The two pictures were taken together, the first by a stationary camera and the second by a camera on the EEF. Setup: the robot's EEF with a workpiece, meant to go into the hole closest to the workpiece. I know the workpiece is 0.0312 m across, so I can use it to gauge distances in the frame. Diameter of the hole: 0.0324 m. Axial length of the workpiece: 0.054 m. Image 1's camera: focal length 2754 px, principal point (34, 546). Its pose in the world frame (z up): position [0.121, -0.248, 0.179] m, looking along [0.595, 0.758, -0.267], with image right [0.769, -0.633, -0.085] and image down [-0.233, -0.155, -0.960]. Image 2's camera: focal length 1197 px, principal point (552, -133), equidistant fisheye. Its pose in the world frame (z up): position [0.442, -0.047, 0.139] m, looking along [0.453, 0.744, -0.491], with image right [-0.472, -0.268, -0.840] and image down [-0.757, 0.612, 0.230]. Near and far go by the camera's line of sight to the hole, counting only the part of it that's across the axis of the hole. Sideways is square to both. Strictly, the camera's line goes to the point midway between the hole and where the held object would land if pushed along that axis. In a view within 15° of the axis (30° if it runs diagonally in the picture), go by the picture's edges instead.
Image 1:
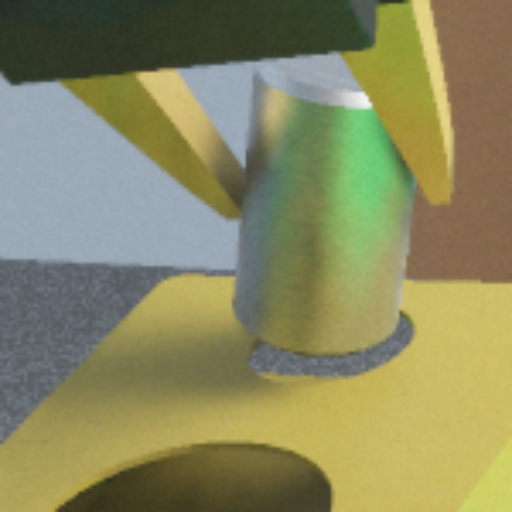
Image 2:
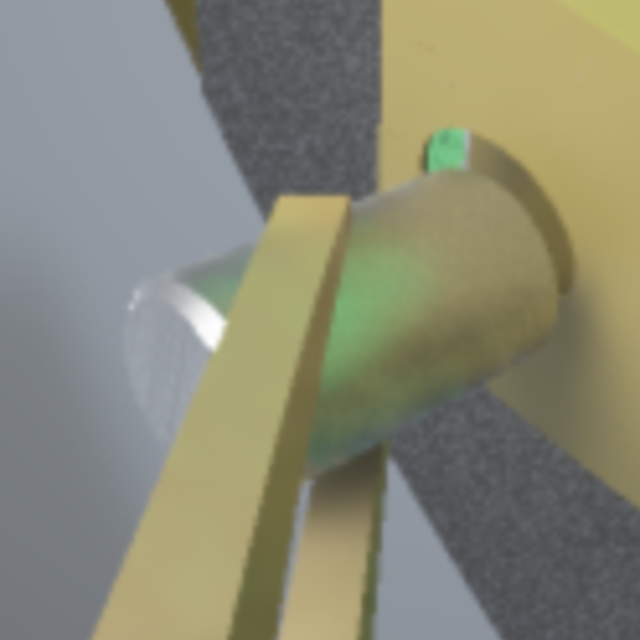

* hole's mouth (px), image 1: (330, 342)
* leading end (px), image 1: (314, 319)
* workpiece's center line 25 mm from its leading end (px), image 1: (327, 201)
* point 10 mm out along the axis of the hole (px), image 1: (321, 296)
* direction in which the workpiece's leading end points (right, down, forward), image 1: [-0.04, 0.81, 0.58]
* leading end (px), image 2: (484, 262)
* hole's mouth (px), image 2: (494, 217)
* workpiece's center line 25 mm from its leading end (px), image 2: (359, 322)
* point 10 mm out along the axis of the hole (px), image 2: (449, 252)
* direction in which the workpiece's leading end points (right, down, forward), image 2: [0.63, -0.10, 0.77]
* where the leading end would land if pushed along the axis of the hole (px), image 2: (519, 234)
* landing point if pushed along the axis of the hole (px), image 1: (321, 355)
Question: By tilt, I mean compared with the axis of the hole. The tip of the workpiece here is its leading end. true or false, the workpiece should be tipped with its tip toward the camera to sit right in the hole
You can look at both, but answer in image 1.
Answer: true
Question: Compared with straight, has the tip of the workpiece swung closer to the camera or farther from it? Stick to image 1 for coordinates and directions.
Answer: farther
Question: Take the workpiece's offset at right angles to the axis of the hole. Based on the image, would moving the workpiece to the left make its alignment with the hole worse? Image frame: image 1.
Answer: Yes
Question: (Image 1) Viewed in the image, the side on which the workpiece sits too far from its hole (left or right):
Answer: Left
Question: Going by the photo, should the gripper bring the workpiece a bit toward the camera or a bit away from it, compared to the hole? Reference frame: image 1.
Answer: A bit away from the camera, 4.7 mm.
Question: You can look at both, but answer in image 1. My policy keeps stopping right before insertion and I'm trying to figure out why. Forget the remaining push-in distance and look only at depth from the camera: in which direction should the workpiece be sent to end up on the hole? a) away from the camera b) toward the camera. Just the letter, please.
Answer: a
